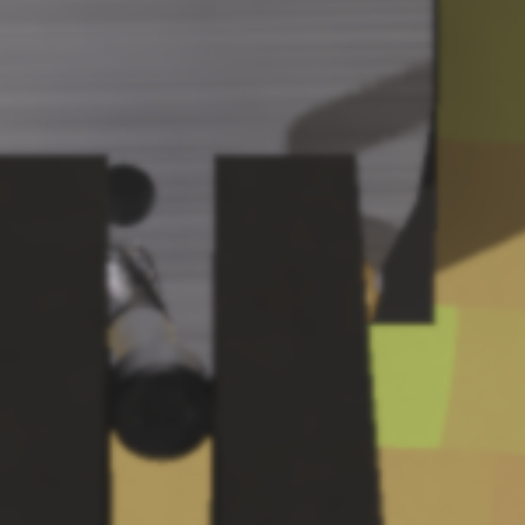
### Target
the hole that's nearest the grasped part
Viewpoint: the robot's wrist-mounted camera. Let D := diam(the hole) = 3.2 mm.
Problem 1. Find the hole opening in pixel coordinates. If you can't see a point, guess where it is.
(123, 195)

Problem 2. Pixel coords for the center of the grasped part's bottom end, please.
(122, 267)

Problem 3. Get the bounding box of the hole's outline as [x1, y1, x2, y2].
[91, 163, 156, 226]

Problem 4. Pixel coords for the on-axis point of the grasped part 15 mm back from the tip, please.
(155, 384)

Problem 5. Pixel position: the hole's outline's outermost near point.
(125, 163)

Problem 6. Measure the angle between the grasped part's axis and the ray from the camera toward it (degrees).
21°

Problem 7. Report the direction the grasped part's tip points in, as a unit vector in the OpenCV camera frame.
[-0.11, -0.39, 0.91]

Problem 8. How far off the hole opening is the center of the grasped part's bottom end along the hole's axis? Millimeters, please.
Can't tell exactly from nearly end-on: about 4 to 21 mm. A look from the side would help.

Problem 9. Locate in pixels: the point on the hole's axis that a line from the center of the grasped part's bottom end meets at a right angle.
(122, 230)

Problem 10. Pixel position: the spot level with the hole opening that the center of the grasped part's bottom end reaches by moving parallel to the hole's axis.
(123, 231)

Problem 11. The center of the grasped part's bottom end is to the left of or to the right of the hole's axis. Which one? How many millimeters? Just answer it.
right, 0.1 mm

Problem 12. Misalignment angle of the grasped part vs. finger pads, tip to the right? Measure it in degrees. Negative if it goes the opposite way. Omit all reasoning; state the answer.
-6

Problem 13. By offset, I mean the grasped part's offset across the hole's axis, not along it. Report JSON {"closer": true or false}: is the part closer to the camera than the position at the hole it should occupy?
{"closer": false}

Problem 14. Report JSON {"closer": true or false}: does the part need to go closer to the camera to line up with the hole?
{"closer": true}

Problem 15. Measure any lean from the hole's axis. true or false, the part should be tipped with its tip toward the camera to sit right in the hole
false

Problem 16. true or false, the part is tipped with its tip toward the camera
true

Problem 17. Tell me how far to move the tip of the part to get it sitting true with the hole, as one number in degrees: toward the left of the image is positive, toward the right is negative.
-6°
